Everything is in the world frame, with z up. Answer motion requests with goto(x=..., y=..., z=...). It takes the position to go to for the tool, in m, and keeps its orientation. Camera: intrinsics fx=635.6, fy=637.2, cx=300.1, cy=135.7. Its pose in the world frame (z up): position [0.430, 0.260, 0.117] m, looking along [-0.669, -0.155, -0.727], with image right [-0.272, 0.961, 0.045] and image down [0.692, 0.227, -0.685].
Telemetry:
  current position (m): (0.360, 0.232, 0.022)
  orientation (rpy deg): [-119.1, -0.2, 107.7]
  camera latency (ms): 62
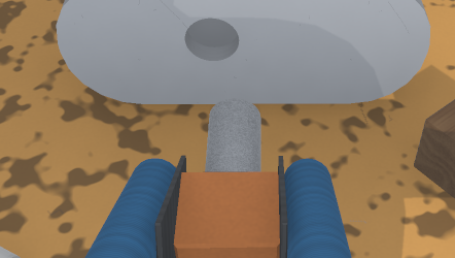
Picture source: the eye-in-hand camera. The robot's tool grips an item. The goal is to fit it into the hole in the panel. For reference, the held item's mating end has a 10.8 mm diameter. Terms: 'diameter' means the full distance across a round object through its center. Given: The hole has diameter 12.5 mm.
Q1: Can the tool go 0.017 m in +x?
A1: goto(x=0.377, y=0.232, z=0.022)
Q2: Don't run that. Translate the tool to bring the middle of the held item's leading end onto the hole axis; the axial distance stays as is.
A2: goto(x=0.362, y=0.227, z=0.024)
